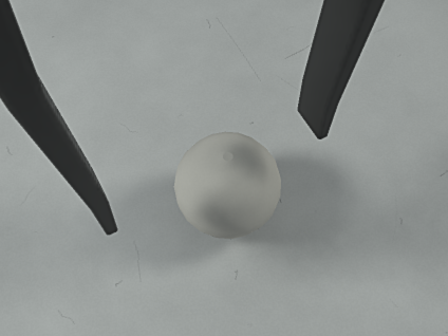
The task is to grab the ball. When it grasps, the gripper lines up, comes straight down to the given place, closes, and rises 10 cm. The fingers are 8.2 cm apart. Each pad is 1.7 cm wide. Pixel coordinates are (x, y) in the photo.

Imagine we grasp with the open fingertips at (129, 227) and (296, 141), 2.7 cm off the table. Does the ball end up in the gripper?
Yes.
